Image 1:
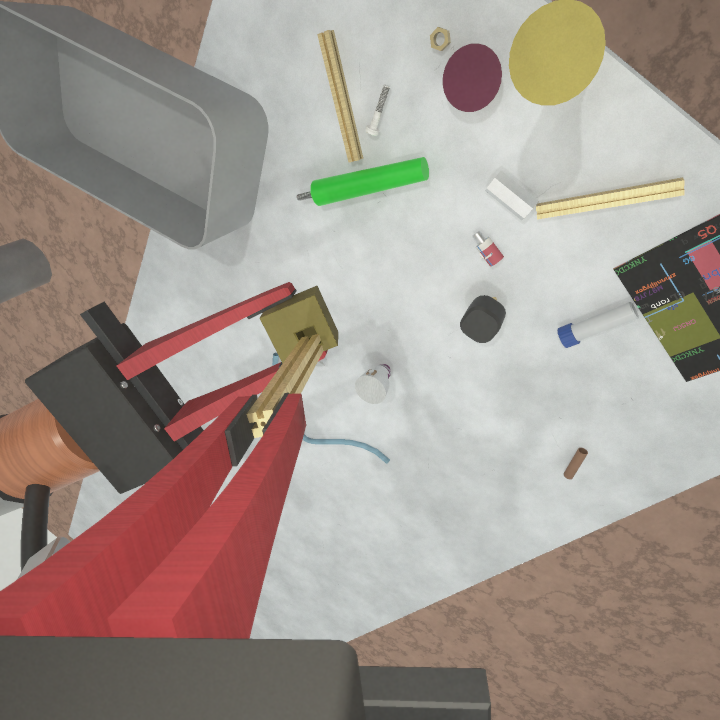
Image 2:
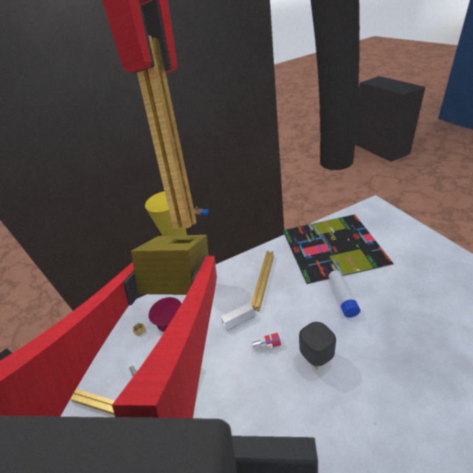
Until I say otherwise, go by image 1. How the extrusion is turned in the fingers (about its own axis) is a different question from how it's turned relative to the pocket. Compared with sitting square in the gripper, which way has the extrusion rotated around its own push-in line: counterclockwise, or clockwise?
It has rotated counterclockwise, by 7 degrees.
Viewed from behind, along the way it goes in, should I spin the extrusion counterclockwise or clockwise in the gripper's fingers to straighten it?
clockwise
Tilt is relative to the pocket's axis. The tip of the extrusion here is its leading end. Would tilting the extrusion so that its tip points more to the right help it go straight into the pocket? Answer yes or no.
no
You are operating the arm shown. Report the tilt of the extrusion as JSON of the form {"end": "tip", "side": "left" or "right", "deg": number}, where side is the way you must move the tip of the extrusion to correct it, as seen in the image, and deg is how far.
{"end": "tip", "side": "left", "deg": 7}
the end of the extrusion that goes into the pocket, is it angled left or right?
right
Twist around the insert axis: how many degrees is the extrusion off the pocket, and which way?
9°, clockwise
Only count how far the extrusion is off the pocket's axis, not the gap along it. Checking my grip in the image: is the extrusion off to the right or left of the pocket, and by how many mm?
Right, 3.0 mm
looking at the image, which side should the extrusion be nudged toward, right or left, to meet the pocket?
left
